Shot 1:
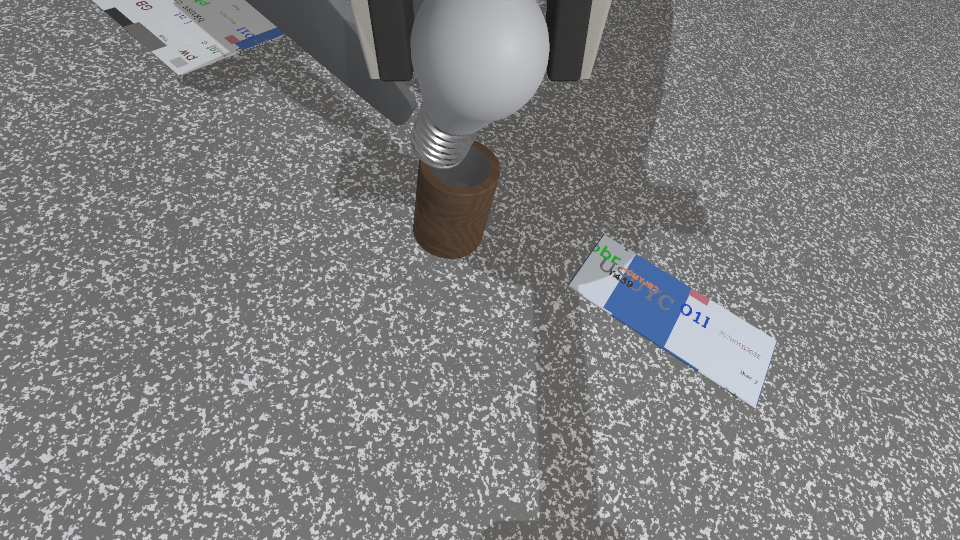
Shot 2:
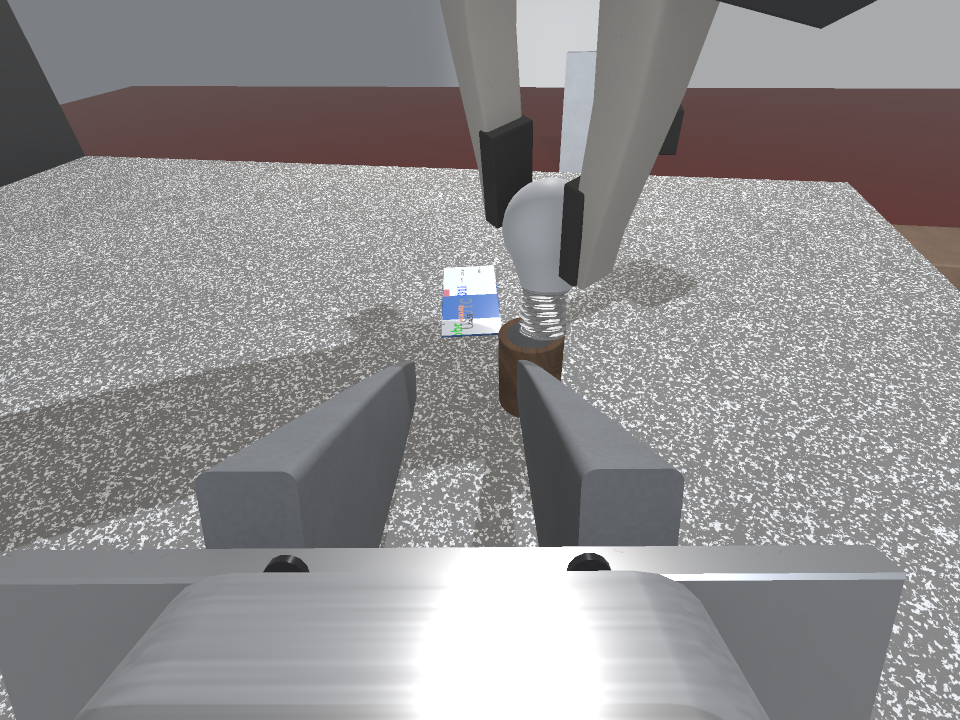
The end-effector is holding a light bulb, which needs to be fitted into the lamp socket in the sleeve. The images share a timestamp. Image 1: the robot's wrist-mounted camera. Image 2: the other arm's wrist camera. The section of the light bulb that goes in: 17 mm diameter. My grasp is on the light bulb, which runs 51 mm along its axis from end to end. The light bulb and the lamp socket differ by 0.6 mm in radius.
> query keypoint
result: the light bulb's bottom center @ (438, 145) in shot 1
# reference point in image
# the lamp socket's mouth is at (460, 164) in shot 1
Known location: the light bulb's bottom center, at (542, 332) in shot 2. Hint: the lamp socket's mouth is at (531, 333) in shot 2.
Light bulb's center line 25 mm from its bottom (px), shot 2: (547, 262)
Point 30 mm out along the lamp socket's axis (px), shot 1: (477, 75)

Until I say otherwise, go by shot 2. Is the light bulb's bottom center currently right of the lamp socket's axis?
Yes
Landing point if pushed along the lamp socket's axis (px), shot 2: (542, 344)

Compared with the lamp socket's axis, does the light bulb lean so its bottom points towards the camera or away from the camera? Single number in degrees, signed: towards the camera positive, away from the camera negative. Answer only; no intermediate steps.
14.5

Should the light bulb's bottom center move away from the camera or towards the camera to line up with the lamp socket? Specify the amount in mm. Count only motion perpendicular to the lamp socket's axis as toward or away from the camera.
6 mm away

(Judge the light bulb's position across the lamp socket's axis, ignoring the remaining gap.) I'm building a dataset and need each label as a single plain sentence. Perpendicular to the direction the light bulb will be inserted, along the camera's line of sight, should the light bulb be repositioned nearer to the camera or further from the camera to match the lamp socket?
It should be repositioned further from the camera.
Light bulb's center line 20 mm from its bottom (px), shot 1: (458, 99)
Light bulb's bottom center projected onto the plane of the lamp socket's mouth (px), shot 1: (436, 158)
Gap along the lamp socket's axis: 5 mm

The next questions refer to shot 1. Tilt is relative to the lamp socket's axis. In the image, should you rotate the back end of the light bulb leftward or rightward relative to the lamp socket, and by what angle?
Leftward, 10.6°
